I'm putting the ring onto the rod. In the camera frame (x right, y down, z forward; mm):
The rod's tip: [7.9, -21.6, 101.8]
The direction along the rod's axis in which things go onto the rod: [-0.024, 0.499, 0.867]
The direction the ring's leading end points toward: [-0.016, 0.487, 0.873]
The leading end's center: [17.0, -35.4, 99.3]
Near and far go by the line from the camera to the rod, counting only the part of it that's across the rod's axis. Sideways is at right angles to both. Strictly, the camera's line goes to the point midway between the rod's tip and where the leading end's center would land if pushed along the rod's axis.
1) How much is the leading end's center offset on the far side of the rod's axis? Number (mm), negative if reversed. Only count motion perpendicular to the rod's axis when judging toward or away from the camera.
12
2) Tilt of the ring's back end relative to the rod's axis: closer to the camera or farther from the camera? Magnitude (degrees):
Closer, 1°
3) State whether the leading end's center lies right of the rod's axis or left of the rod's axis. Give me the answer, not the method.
Right
